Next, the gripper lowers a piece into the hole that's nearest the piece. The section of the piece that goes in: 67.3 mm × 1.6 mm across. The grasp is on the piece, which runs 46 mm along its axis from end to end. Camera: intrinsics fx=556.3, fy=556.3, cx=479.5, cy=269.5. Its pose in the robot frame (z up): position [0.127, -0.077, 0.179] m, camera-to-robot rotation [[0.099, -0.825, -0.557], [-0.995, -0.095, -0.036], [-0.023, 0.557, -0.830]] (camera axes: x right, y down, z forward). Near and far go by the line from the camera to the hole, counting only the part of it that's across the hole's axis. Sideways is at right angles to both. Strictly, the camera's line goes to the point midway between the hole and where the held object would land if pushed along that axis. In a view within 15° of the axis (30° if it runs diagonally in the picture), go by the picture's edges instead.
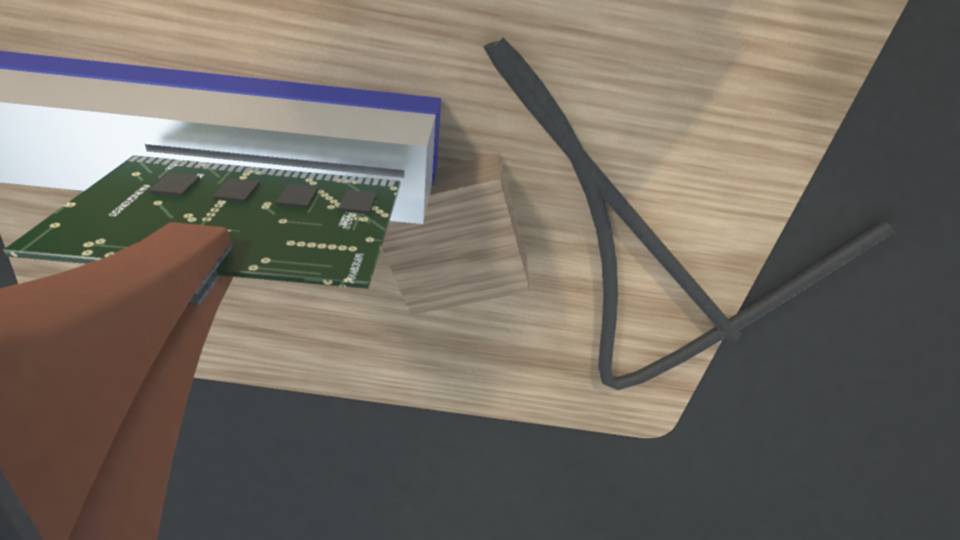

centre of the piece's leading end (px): (268, 170)
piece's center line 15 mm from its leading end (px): (247, 196)
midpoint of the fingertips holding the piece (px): (205, 246)
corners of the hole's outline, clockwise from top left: (146, 143), (402, 169), (402, 177), (148, 152)
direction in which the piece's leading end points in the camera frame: [0.02, -0.56, 0.83]
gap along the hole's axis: 6 mm
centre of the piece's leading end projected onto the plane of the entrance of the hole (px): (276, 161)
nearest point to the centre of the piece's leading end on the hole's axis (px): (268, 170)

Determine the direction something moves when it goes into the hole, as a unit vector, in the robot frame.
[0.00, 0.00, -1.00]

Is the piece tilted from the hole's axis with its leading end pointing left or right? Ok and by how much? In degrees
0°

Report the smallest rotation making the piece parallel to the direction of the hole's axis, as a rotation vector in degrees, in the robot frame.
[0, 0, 0]

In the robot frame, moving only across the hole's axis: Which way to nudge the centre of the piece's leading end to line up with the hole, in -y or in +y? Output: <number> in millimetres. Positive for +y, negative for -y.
0

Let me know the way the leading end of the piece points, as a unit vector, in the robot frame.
[0.00, 0.01, -1.00]

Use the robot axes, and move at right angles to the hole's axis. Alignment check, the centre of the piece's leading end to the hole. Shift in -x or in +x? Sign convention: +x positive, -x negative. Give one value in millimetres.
0
